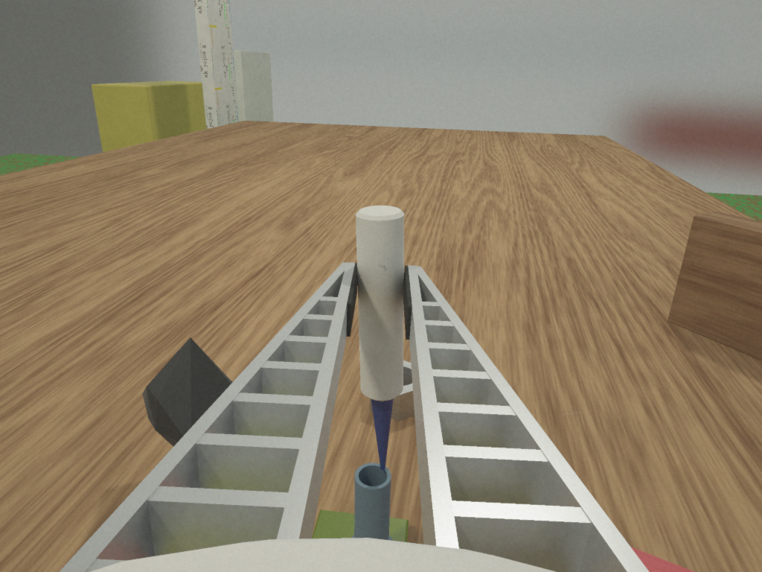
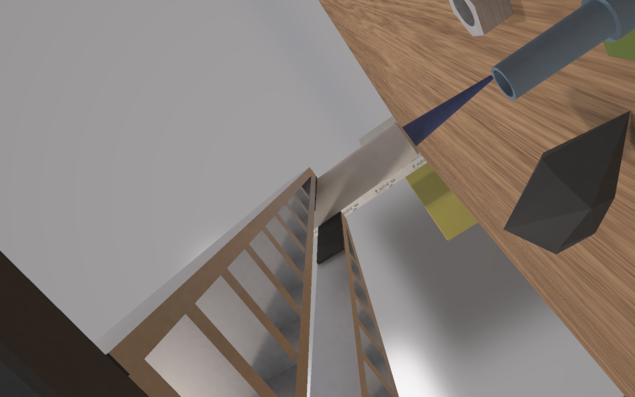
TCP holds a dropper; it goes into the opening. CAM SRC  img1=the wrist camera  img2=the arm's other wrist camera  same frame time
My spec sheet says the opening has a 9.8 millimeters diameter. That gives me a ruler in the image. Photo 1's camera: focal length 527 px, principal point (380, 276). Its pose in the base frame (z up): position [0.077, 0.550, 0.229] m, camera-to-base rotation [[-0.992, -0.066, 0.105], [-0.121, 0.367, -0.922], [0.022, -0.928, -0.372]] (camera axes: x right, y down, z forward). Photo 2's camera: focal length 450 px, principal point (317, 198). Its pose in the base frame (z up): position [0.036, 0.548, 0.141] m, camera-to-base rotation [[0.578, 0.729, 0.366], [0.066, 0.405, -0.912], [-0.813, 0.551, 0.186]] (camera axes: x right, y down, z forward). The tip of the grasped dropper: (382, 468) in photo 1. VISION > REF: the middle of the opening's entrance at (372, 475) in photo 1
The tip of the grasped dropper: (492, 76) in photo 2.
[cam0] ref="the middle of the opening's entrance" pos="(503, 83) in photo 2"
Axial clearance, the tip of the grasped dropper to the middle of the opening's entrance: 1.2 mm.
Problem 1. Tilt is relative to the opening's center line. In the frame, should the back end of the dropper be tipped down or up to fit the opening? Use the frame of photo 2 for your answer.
up

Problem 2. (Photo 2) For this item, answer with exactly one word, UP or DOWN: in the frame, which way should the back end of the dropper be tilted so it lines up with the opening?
UP
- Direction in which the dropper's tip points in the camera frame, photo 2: [0.79, -0.58, -0.20]
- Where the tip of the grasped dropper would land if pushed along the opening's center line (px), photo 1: (382, 471)
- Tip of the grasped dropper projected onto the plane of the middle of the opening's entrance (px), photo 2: (495, 74)
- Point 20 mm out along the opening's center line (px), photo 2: (447, 121)

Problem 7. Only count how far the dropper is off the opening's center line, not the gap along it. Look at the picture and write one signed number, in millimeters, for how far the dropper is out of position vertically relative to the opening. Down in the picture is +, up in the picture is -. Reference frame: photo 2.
-3.7 mm

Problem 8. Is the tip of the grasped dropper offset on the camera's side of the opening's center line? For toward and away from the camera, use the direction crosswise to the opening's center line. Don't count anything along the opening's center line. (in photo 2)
No
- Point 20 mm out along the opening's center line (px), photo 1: (374, 426)
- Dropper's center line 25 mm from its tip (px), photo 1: (382, 406)
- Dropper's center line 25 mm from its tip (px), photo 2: (424, 125)

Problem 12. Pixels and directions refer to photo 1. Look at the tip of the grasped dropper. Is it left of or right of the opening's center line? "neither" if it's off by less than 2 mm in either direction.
Right

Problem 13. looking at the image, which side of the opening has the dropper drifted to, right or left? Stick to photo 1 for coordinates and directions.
right
